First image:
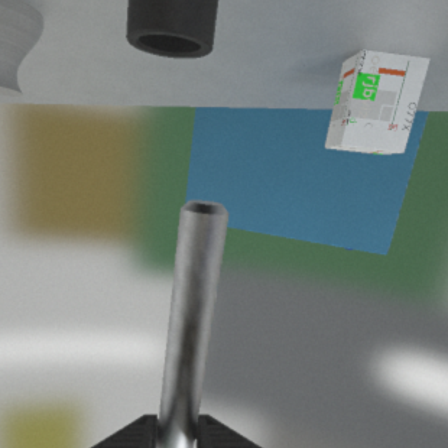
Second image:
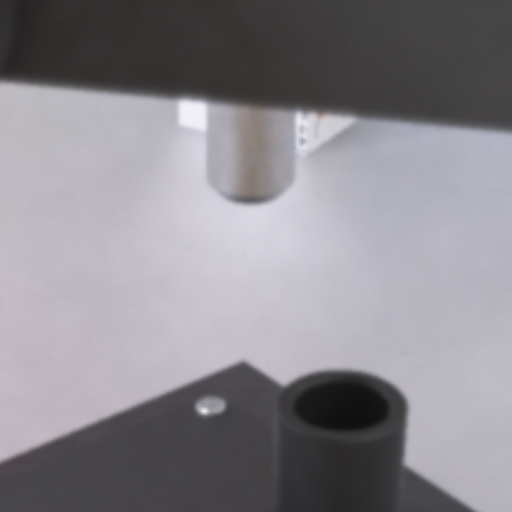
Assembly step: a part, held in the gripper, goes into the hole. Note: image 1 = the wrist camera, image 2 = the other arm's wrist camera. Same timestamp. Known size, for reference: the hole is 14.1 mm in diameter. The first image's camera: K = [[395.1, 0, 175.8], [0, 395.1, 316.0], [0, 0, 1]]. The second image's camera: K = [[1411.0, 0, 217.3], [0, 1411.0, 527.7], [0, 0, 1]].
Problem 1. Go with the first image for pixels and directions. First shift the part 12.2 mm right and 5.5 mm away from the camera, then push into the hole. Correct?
No. That move goes the wrong way. Swing the part's rear end 2° towards the camera, pivoting on its leading end. Move the part 12.2 mm left and 5.5 mm away from the camera. Then guide it straight in.
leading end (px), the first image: (205, 202)
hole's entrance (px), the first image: (169, 46)
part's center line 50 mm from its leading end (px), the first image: (183, 381)
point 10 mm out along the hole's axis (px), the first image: (165, 96)
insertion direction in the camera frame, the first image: [0.10, -0.93, -0.34]
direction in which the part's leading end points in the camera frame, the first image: [0.10, -0.92, -0.38]
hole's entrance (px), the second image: (341, 402)
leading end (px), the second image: (250, 193)
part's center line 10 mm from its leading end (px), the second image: (251, 119)
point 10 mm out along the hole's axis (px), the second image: (344, 343)
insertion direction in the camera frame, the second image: [0.02, 0.79, 0.61]
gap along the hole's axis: 32.3 mm
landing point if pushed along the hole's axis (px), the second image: (250, 398)
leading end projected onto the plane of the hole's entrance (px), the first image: (225, 45)

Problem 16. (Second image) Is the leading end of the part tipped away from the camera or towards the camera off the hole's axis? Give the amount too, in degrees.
towards, 2°

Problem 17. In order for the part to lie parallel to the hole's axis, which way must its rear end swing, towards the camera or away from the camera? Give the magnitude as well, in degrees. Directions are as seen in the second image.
towards, 2°
